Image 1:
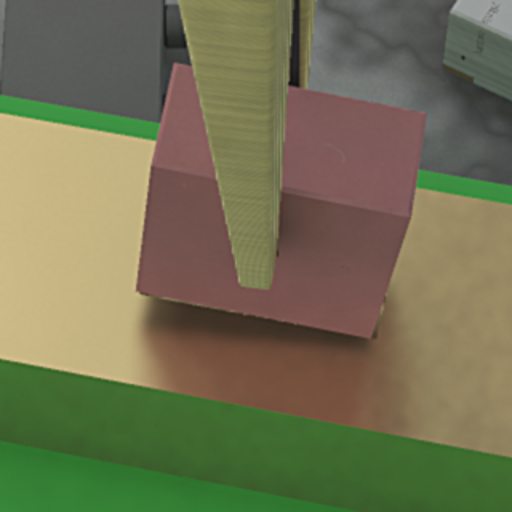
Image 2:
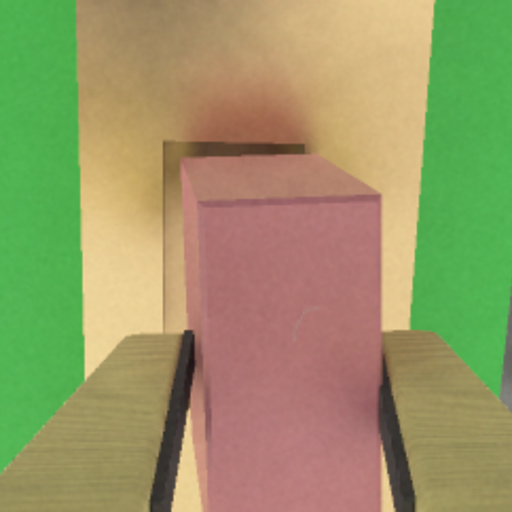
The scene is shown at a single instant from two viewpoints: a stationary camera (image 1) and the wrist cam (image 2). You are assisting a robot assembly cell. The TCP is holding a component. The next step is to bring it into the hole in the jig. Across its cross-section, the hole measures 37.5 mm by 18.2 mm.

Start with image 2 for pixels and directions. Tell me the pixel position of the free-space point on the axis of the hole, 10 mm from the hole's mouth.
[233, 306]

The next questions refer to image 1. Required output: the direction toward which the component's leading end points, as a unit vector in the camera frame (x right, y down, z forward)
[-0.09, 0.50, 0.86]

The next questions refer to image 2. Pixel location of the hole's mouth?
[231, 281]

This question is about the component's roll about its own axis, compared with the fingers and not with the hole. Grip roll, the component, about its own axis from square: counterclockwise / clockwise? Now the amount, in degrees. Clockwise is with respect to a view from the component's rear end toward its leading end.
0°

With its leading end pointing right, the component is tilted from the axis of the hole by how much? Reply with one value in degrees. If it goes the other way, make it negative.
-4

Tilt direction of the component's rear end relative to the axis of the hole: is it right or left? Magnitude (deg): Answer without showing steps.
4° right

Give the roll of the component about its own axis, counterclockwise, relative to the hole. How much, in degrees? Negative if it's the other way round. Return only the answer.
2

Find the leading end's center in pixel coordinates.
[252, 295]

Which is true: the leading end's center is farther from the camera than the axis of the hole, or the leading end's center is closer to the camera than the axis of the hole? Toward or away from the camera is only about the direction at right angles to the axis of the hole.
Farther

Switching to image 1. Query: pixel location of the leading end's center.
[262, 267]

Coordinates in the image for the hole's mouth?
[269, 267]

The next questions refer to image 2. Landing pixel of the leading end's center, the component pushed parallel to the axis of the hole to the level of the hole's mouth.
[250, 285]

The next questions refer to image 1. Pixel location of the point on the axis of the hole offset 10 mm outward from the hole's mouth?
[270, 233]

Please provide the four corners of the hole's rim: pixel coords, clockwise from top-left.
[166, 198], [397, 240], [376, 339], [139, 294]

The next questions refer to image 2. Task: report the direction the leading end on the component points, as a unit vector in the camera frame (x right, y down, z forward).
[-0.14, -0.22, 0.96]

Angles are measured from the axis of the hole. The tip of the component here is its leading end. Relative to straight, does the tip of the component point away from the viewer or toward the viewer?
away

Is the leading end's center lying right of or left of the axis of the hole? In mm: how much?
3 mm right

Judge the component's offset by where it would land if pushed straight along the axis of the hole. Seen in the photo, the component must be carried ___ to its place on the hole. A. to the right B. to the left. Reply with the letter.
B

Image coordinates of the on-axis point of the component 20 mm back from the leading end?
[270, 334]

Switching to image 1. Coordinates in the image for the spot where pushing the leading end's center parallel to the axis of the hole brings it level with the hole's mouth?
[261, 280]
